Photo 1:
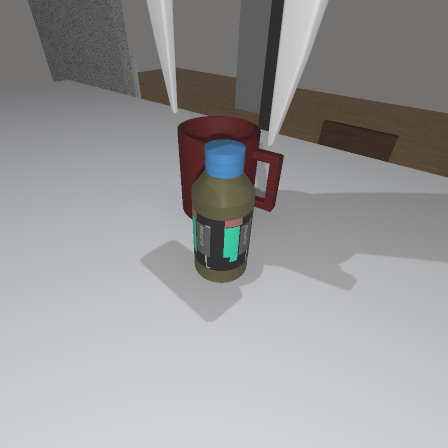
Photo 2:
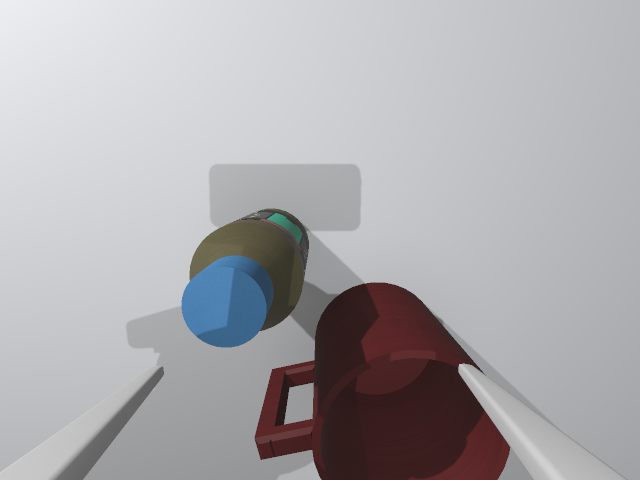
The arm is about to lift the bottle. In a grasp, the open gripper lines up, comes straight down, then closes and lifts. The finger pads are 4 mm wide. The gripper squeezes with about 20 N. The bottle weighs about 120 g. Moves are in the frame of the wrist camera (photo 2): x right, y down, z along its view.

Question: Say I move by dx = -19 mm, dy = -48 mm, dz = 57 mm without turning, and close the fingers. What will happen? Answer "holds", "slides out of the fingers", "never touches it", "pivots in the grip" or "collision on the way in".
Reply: slides out of the fingers

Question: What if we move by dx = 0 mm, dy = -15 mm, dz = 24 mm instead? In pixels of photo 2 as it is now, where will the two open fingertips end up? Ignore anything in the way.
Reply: [191, 310] and [434, 308]

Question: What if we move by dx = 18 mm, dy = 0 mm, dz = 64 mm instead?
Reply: [255, 323] and [443, 321]

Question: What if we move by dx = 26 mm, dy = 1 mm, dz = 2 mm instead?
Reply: [243, 371] and [534, 369]

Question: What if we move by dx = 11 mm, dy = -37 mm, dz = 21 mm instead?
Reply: [216, 257] and [464, 255]

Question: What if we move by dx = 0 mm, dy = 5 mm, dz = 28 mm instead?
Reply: [194, 355] and [430, 353]

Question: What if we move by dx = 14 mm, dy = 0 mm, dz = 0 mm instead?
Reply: [205, 370] and [500, 368]

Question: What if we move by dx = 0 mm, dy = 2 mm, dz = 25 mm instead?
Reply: [192, 352] and [433, 350]

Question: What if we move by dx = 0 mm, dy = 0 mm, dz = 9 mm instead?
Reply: [175, 361] and [448, 358]
